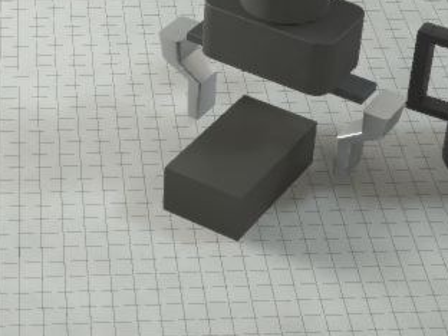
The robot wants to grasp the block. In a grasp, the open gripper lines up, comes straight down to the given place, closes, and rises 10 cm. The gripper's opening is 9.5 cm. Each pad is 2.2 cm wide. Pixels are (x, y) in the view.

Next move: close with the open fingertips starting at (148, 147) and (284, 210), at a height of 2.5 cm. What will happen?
It's held firmly, and lifts cleanly.
